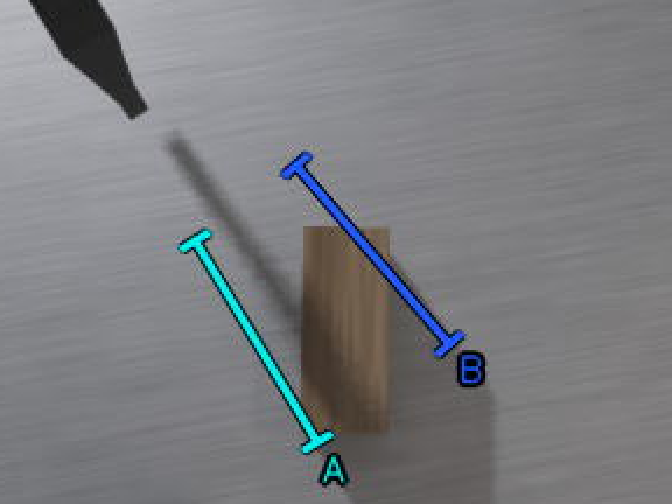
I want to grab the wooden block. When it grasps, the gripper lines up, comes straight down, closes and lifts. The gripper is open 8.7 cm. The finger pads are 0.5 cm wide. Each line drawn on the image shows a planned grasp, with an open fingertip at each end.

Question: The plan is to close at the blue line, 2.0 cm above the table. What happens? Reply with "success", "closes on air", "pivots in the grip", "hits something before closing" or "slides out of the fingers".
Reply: slides out of the fingers
